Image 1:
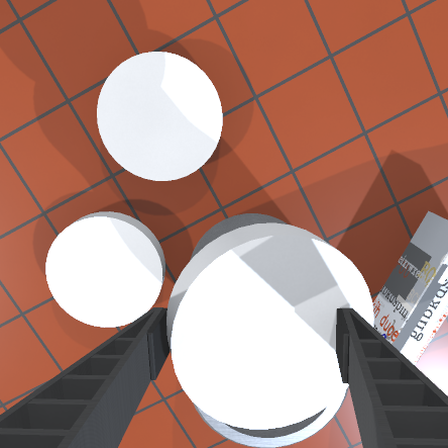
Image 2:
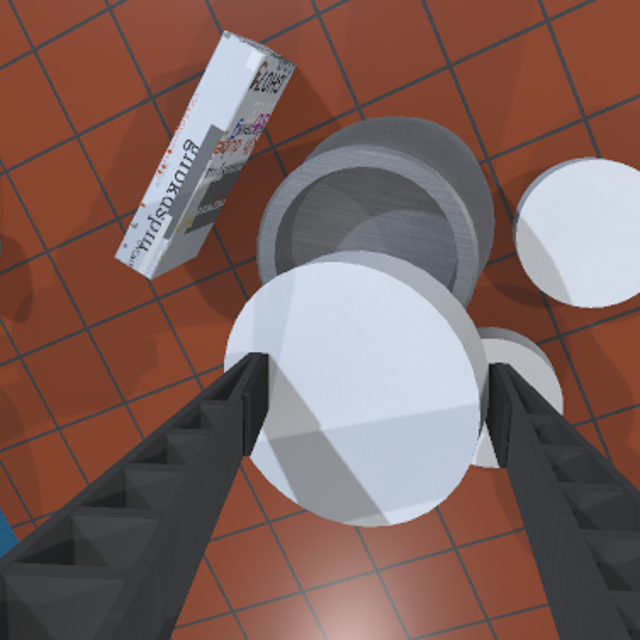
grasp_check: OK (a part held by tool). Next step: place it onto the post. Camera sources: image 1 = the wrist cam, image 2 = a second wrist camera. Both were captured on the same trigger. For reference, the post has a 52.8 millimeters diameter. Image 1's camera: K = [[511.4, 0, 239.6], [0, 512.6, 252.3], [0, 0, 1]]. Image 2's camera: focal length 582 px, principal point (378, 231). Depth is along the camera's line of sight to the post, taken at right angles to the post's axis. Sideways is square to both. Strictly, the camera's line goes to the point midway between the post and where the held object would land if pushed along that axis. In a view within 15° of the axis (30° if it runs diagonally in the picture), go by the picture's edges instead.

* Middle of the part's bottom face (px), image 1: (263, 317)
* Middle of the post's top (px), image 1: (269, 379)
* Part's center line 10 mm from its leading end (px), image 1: (273, 331)
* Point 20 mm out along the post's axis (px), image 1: (276, 414)
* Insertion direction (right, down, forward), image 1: [-0.03, -0.27, 0.96]
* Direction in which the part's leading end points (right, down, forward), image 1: [-0.23, -0.28, 0.93]
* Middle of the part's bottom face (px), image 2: (365, 373)
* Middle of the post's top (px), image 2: (364, 260)
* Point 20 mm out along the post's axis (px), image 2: (348, 283)
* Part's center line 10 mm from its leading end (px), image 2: (348, 390)
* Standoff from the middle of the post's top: 8 mm
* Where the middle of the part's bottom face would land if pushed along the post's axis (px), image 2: (369, 360)
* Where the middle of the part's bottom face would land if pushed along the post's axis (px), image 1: (261, 307)
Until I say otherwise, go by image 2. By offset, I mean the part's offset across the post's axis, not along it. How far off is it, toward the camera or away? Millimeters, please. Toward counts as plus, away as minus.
-22 mm
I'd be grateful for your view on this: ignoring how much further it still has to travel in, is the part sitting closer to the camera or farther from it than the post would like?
farther
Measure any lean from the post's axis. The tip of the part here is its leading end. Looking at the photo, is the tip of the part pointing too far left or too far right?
It's pointing too far right.
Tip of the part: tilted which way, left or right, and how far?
11° to the right
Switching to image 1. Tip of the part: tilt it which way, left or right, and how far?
11° to the right
